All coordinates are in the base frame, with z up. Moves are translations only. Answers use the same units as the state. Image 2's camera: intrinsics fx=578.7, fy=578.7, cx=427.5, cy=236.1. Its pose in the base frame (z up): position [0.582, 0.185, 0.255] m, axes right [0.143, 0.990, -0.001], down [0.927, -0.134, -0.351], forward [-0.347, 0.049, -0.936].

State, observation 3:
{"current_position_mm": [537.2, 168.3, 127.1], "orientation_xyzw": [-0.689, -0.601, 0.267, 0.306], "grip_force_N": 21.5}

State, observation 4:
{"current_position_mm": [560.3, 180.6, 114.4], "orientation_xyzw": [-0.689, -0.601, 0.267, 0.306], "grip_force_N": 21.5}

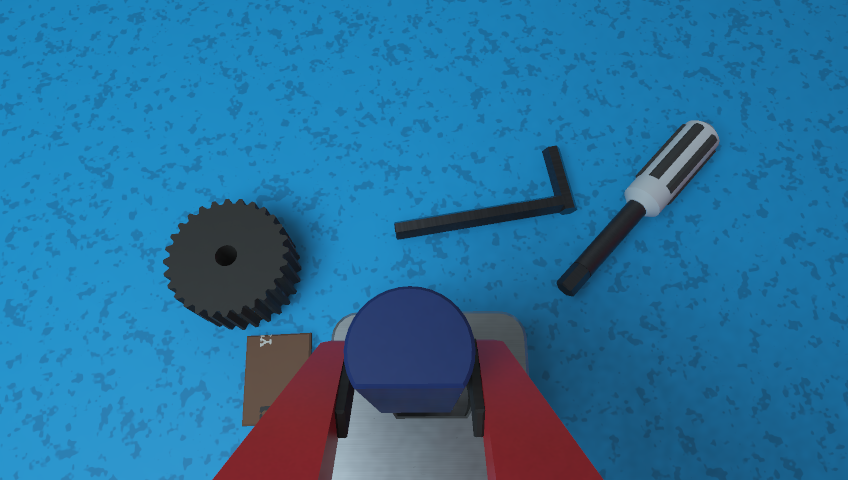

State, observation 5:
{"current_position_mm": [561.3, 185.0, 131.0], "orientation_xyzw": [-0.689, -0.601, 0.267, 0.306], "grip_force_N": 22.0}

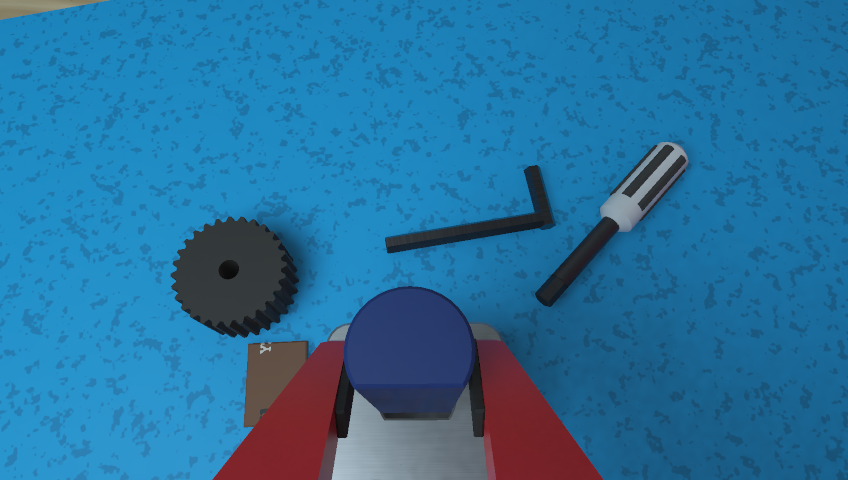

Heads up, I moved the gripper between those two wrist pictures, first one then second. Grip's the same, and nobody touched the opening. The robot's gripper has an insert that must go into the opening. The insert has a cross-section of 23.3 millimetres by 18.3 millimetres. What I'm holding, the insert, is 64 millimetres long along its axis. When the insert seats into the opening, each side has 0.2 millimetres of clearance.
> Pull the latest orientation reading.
[-0.689, -0.601, 0.267, 0.306]
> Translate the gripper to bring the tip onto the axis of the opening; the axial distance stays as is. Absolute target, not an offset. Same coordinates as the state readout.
[561.4, 184.9, 131.0]
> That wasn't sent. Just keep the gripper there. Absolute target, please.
[561.3, 185.0, 131.0]
